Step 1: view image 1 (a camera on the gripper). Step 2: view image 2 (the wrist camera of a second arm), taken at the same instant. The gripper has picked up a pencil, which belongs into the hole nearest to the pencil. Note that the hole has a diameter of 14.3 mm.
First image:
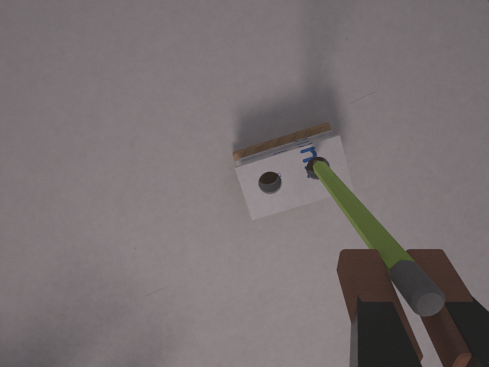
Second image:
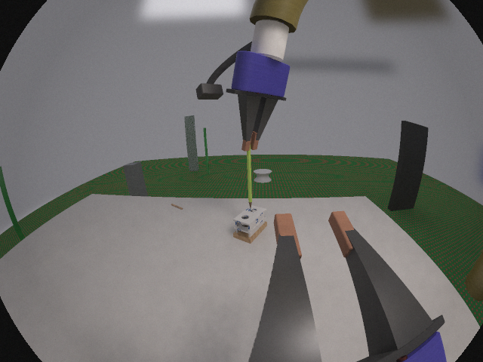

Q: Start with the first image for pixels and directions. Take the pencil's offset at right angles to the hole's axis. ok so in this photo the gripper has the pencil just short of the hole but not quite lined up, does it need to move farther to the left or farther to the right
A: farther to the right
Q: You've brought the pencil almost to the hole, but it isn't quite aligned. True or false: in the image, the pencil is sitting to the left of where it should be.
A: True
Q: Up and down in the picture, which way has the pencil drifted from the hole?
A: Up
